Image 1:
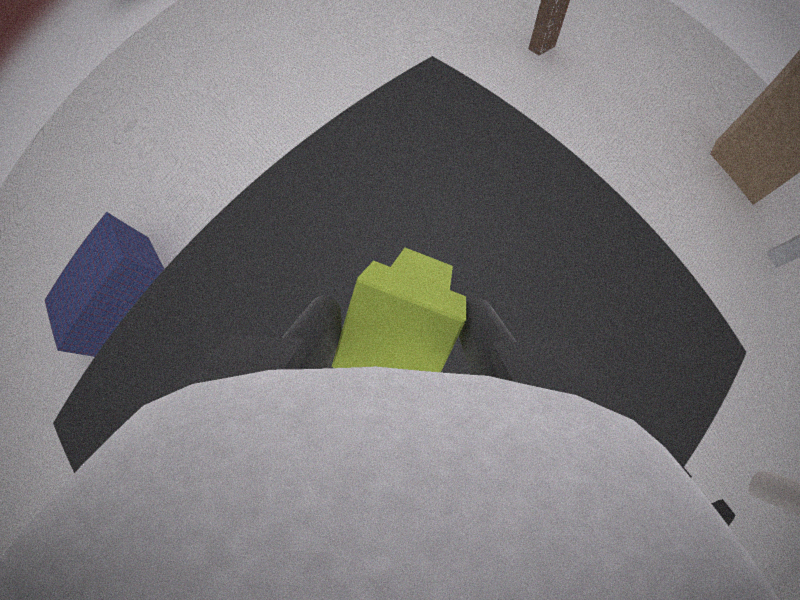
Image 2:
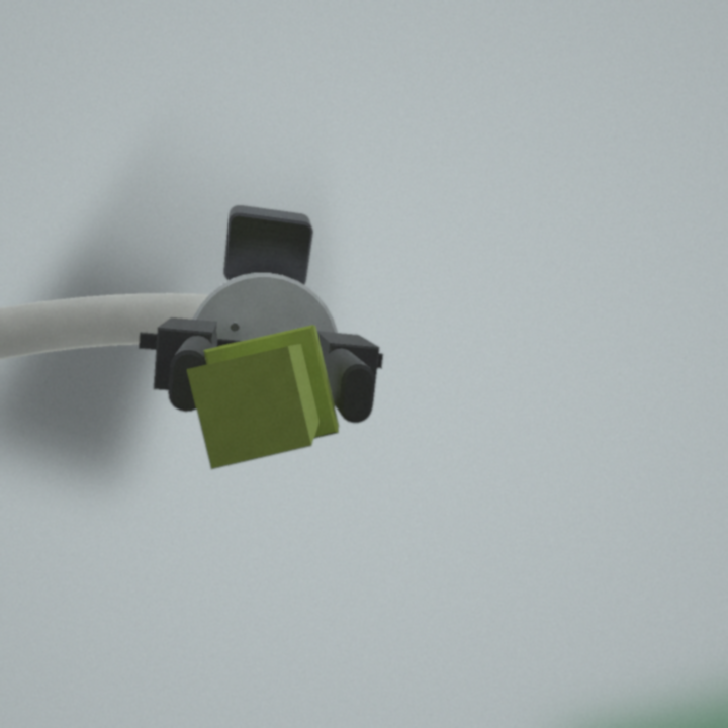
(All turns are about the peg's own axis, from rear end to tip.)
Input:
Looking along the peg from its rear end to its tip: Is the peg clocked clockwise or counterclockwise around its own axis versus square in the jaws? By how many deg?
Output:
Clockwise, 18°

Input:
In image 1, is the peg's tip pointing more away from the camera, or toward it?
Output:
Away
